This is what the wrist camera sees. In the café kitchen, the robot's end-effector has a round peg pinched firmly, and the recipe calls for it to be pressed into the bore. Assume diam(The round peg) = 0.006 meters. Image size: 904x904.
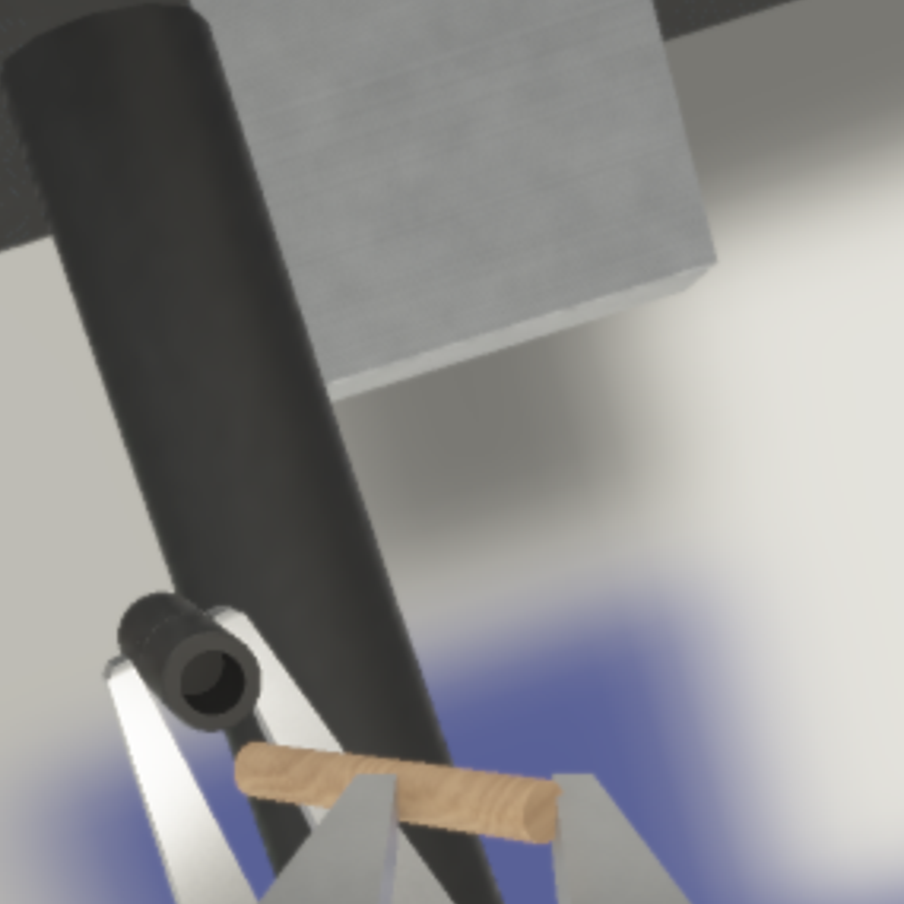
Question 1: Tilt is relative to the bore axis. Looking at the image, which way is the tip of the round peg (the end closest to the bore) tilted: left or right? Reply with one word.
left
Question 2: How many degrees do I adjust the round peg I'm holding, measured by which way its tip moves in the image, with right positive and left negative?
25°
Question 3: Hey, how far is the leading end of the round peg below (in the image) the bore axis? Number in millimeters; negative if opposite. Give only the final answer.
+5.2
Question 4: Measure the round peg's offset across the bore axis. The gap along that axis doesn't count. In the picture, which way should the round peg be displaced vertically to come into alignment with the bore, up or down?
Up
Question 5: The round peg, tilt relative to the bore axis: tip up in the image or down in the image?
Down
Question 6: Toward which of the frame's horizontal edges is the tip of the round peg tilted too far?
Toward the bottom edge
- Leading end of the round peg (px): (255, 769)
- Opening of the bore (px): (213, 683)
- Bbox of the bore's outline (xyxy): [180, 650, 245, 715]
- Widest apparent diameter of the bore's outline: 66 px
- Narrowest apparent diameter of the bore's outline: 64 px
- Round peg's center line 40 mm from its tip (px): (527, 809)
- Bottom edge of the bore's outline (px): (214, 715)
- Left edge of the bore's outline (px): (180, 685)
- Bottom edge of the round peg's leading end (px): (258, 795)
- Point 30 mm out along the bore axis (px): (276, 740)
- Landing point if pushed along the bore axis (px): (213, 725)
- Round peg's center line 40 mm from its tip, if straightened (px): (365, 881)
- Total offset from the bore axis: 5.2 mm
